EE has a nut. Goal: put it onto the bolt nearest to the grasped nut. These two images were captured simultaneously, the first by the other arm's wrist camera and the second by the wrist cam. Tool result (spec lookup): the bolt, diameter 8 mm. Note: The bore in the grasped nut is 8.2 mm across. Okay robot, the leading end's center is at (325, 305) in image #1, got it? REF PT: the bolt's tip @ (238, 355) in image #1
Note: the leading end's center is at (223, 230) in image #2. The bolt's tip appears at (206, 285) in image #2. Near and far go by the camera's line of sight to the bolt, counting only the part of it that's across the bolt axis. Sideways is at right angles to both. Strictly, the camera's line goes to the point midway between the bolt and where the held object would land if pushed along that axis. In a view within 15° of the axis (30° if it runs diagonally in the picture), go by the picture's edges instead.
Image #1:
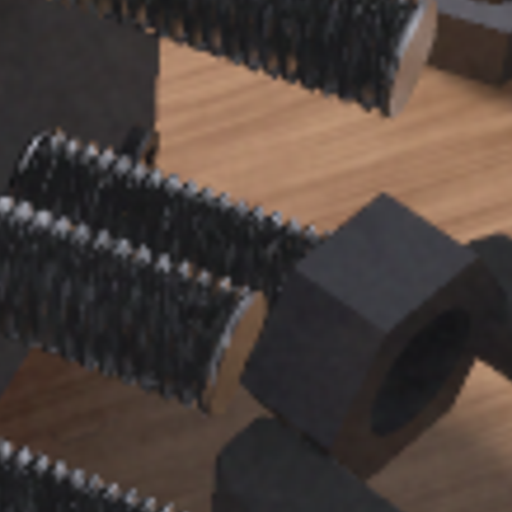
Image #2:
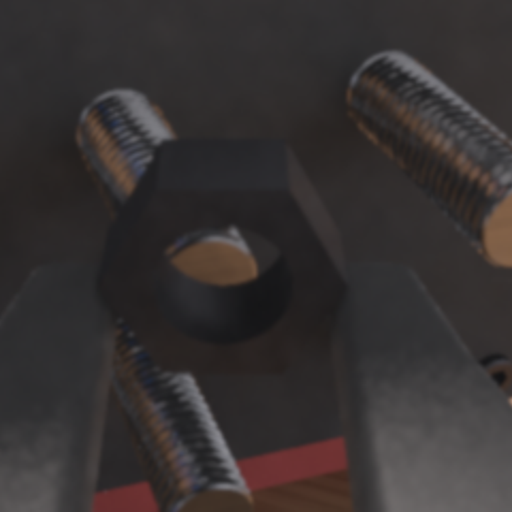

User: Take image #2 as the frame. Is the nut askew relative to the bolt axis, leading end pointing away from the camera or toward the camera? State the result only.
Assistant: Away
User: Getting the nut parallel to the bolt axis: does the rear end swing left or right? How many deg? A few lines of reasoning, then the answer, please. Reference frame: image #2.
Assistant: Leading end at (223, 230)
10 mm back along its center line: (223, 318)
If it were straight, that would be at (277, 315)
The difference has a component of 47.9 px left
At about 17.67 px/mm, that's 47.9 / 17.67 = 2.7 mm
Its rear end leans asin(2.7 / 10) = 16° that way, so its leading end points right
Answer: 16° right
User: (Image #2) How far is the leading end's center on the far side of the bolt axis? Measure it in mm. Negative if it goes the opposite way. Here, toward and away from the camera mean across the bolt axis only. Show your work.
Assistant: Image #2: leading end at (223, 230), bolt at (206, 285)
Image #1: leading end at (325, 305), bolt at (238, 355)
Let g be the gap along the axis, d the offset away from image #2's camera, and s the offset to the right in image #2
s ≈ 2.9 mm
In image #2 it looks -2.6 mm out along the axis: 0.6 g + 0.8 d - 0.02 s = -2.6
In image #1 it looks 3.4 mm out along the axis: 0.98 g + 0.21 d + 0.05 s = 3.4
Solving: g = 4.8 mm, d = -6.8 mm
Answer: -6.8
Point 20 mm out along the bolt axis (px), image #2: (309, 468)
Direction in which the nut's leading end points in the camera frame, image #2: [0.01, -0.60, 0.80]
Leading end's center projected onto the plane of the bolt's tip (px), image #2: (200, 194)
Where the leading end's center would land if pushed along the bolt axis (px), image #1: (245, 275)
